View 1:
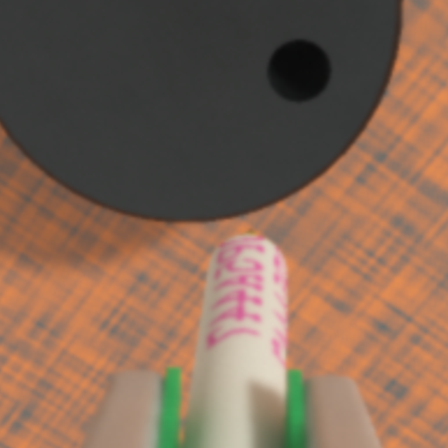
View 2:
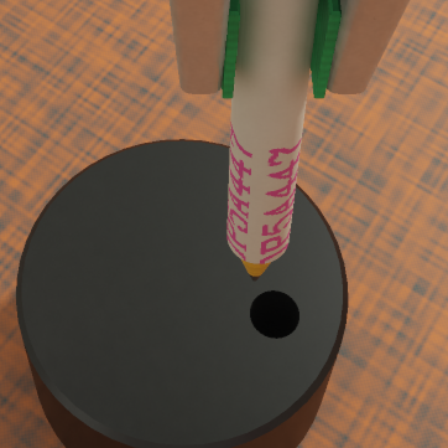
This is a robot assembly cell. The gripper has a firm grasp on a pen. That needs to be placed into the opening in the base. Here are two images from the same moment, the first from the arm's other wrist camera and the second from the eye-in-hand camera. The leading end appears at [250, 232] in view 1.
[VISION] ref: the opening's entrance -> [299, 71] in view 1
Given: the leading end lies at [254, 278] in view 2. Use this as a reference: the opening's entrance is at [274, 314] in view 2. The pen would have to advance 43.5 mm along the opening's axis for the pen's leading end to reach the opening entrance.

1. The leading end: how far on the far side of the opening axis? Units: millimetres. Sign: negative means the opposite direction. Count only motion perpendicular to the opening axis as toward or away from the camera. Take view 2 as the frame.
-13.0

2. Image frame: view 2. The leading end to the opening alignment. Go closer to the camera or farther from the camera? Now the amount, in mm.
Farther, 13.0 mm

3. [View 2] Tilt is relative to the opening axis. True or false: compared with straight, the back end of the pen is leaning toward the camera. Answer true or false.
false

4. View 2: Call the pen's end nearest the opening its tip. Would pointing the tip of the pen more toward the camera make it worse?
Yes

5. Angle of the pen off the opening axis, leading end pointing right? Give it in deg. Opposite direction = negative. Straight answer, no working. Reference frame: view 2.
+2.0

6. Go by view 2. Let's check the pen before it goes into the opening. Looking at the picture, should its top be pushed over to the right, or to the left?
Right

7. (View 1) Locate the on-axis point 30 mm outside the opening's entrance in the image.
[305, 126]

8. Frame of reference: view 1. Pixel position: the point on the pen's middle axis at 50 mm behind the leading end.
[238, 387]

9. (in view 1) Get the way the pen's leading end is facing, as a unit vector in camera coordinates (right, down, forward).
[0.05, -0.42, 0.91]

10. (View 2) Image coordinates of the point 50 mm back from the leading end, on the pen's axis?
[267, 112]

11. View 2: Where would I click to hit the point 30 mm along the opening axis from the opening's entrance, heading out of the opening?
[287, 251]

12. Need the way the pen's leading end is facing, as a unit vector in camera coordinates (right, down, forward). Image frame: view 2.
[0.03, 0.66, 0.75]

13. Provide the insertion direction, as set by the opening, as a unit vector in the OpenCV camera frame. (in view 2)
[0.00, 0.62, 0.78]

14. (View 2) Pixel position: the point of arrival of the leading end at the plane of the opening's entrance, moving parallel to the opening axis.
[241, 367]

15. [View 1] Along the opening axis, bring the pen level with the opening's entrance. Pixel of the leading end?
[250, 136]

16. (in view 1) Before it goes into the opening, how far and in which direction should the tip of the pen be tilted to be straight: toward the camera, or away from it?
2.6° toward the camera

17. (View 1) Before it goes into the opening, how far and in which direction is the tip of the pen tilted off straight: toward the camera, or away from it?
2.6° away from the camera

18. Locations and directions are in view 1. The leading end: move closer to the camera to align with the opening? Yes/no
Yes
